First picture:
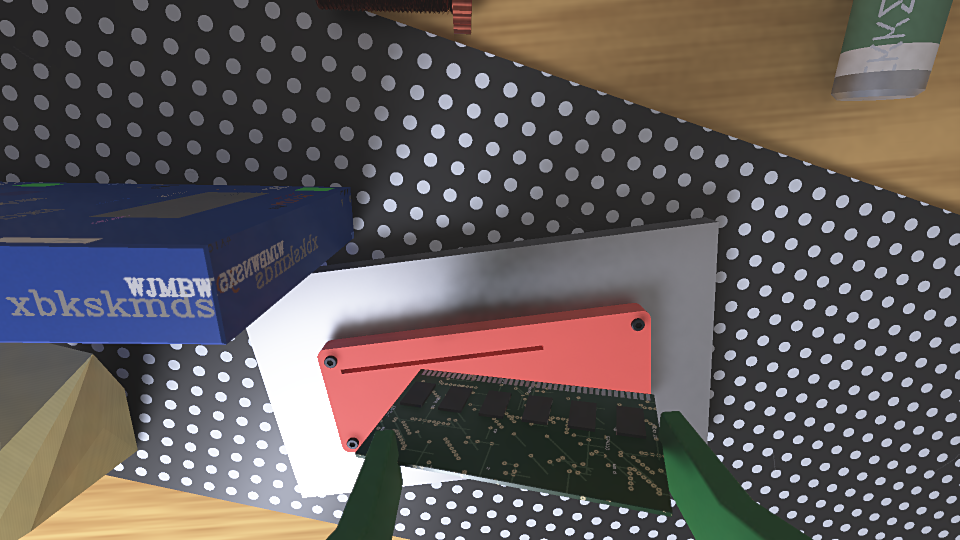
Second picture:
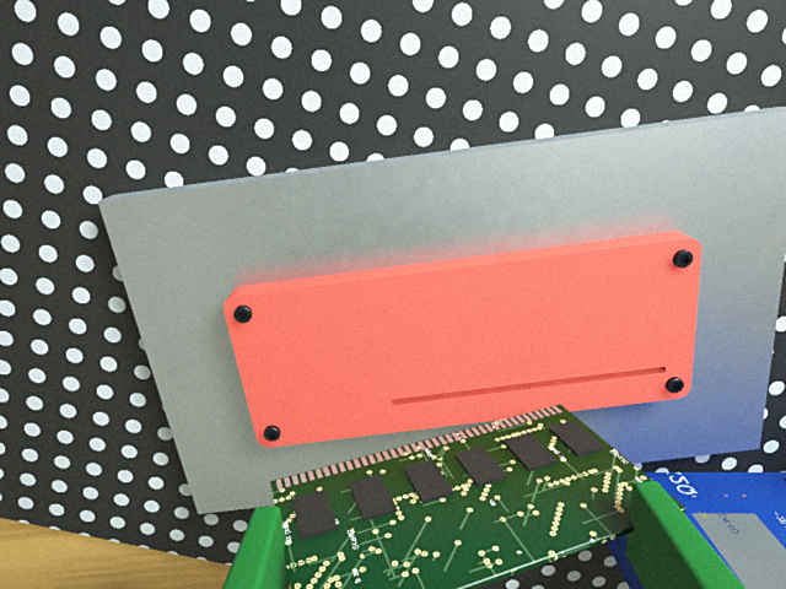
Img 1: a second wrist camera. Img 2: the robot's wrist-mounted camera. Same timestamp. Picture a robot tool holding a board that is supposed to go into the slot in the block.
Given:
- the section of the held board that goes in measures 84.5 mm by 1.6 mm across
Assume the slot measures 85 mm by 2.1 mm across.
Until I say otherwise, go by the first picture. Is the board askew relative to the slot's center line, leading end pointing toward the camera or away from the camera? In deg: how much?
Toward, 1°
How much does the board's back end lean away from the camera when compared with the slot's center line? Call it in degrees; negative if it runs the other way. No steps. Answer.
+1
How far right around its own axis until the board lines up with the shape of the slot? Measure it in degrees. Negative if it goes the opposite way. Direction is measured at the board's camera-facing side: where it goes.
-3
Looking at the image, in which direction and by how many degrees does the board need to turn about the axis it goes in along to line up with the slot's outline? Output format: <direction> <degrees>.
counterclockwise 3
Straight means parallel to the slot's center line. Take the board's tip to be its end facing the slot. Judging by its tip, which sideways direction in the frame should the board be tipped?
Left
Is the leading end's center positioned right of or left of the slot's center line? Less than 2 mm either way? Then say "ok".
Right
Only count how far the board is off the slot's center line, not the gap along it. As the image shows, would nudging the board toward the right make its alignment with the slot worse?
Yes
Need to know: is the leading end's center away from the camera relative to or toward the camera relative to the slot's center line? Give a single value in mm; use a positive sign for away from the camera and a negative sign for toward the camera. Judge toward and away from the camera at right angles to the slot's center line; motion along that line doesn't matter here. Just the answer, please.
-2.7
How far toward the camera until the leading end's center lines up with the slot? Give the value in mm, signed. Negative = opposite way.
-2.7
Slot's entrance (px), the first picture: (441, 359)
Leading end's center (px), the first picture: (527, 382)
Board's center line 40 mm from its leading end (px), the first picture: (501, 464)
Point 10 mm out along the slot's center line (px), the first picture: (439, 372)
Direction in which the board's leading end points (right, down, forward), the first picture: [0.29, -0.32, 0.90]
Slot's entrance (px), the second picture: (527, 386)
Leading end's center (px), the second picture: (426, 441)
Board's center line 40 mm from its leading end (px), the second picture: (499, 548)
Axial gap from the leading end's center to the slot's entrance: 22.6 mm
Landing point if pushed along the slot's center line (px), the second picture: (421, 397)
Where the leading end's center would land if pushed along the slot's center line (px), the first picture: (521, 351)
